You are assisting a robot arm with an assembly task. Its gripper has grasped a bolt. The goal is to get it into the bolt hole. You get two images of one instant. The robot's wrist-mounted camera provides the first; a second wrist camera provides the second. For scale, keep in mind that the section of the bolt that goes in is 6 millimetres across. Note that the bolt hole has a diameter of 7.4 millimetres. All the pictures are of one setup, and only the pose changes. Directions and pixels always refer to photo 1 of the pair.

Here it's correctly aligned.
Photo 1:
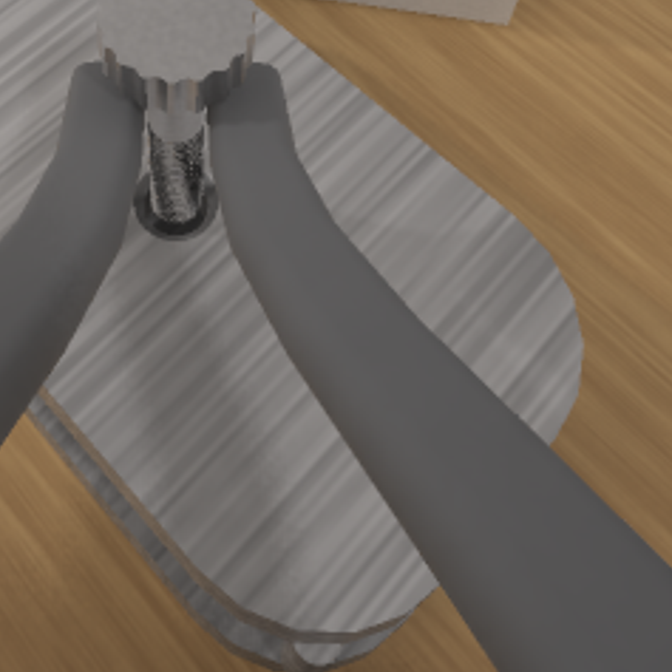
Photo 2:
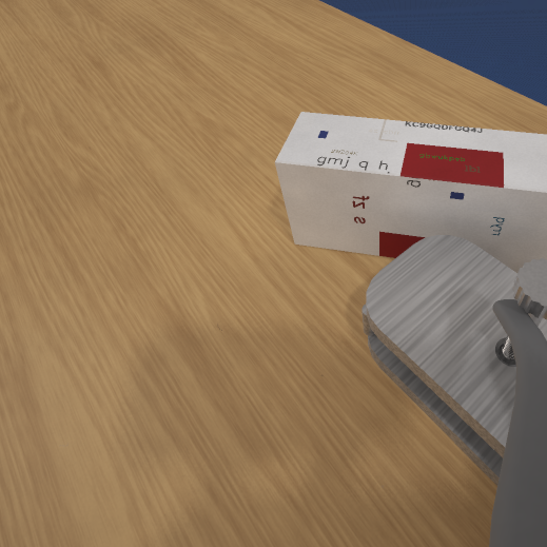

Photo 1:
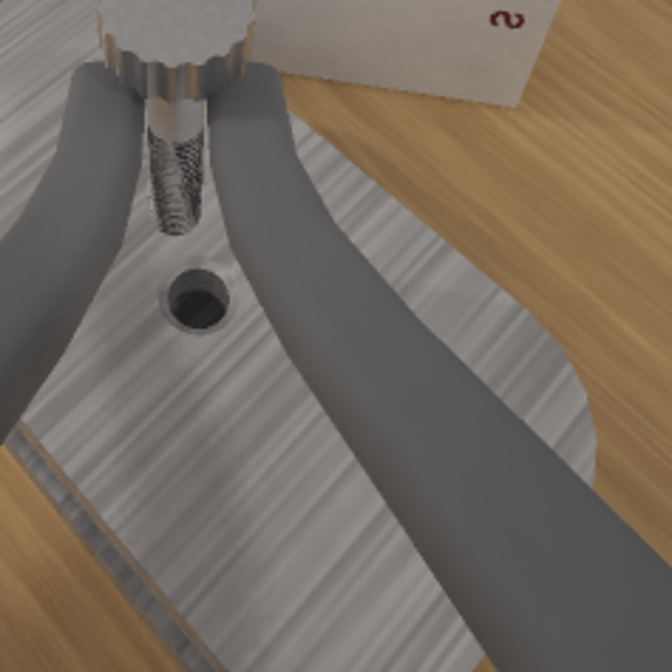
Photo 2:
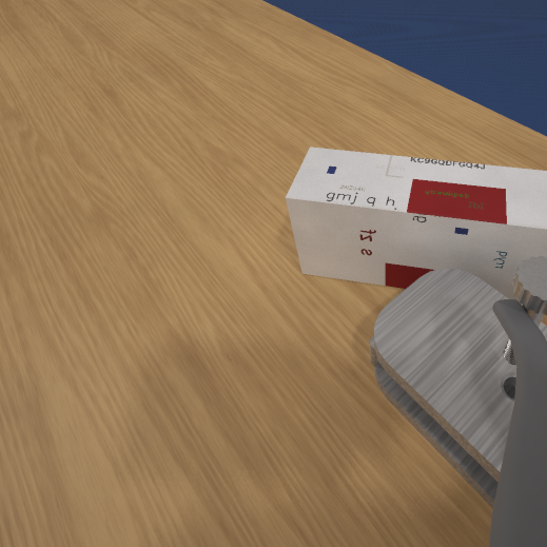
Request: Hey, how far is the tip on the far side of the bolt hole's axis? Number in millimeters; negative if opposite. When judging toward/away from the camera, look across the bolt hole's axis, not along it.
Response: 4.4
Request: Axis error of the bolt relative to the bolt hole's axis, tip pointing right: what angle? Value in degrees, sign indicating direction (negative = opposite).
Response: 0
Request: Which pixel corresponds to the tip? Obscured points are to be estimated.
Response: (175, 213)
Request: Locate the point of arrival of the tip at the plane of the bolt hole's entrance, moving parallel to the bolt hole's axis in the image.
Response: (175, 257)
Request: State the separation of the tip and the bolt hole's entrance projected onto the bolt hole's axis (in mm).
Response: 11.5 mm

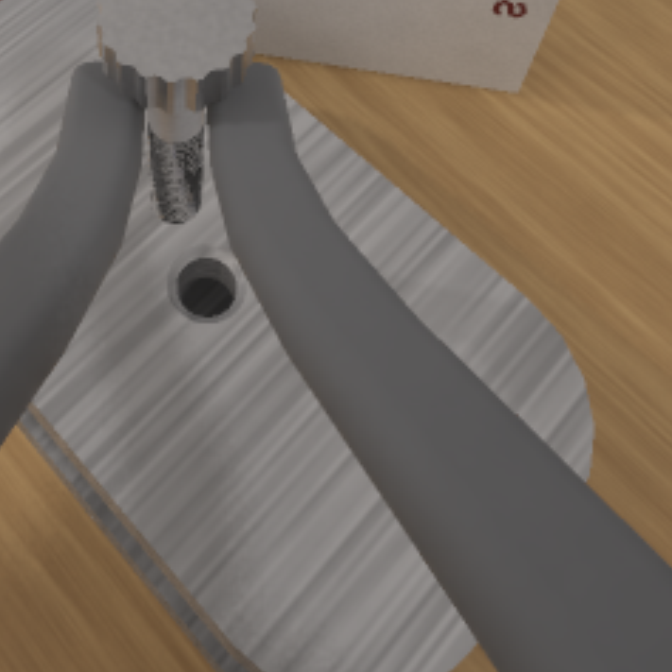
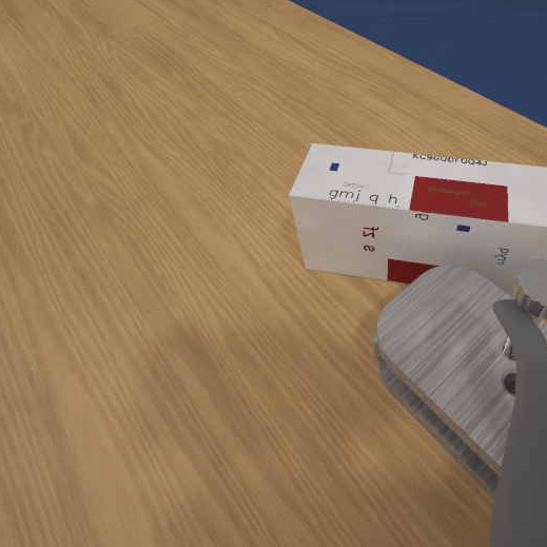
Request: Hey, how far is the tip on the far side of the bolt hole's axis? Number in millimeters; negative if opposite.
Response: 4.1
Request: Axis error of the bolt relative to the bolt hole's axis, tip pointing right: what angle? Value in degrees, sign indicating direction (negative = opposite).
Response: 0
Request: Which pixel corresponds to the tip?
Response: (176, 201)
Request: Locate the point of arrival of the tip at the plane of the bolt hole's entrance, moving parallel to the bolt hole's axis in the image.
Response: (175, 249)
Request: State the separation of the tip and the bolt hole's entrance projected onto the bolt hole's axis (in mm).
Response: 13.4 mm

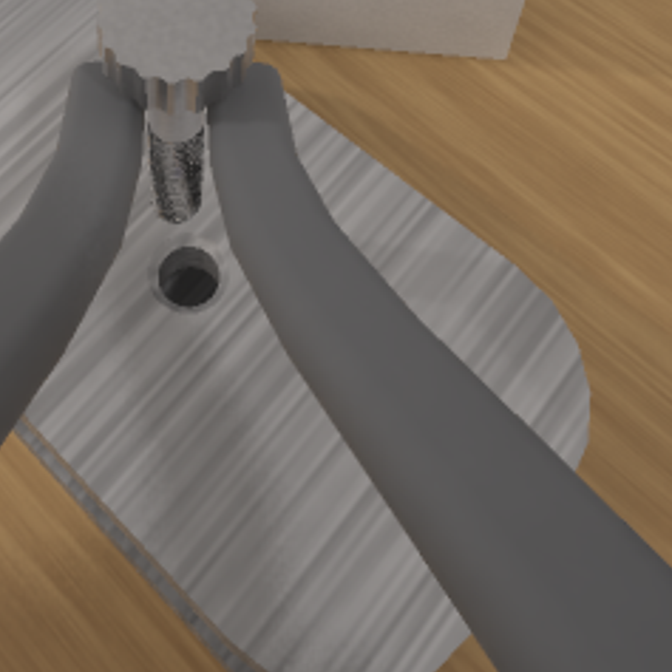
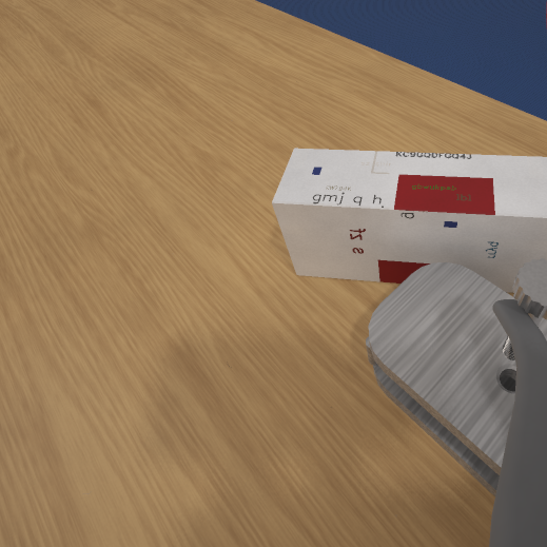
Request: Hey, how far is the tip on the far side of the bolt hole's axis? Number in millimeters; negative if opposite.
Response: 4.7
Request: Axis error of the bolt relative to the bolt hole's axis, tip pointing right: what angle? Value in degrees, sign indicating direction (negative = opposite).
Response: -3
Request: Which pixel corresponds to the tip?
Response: (175, 200)
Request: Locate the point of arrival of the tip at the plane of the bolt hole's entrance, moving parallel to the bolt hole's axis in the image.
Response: (179, 235)
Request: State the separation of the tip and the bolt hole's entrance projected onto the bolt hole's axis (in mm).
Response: 9.6 mm

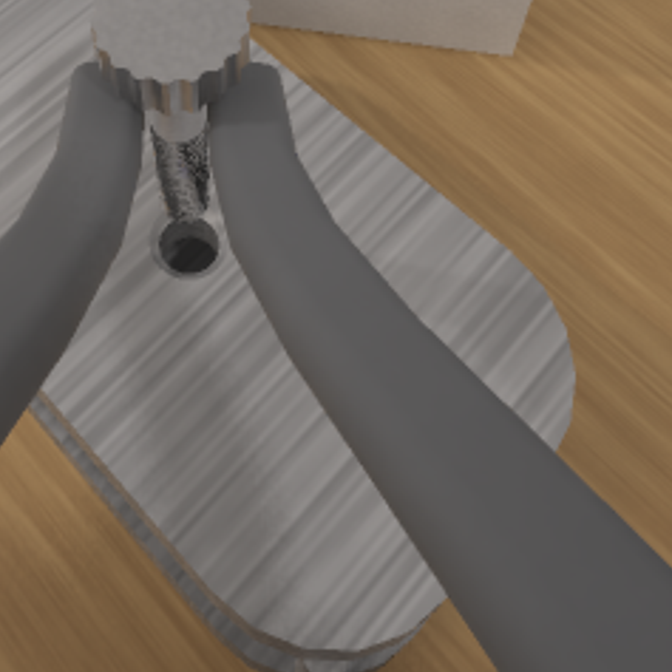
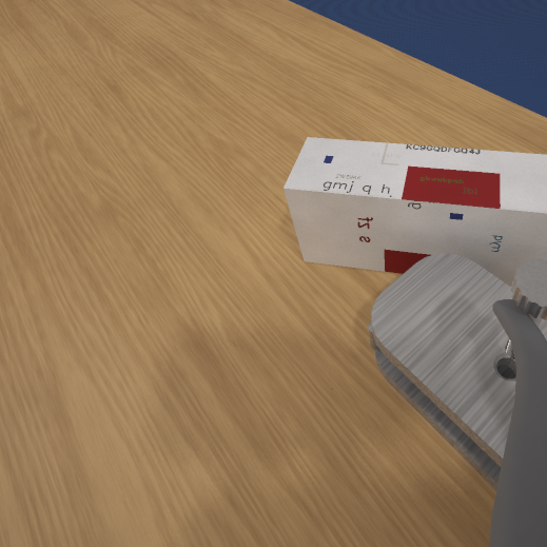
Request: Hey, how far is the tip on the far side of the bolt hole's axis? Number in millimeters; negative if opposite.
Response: 0.2
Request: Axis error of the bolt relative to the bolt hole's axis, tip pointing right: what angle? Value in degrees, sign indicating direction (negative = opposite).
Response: 0
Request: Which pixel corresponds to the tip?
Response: (184, 199)
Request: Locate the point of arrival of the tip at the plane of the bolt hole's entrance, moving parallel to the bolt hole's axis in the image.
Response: (187, 238)
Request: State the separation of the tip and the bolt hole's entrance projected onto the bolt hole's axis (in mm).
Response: 10.7 mm
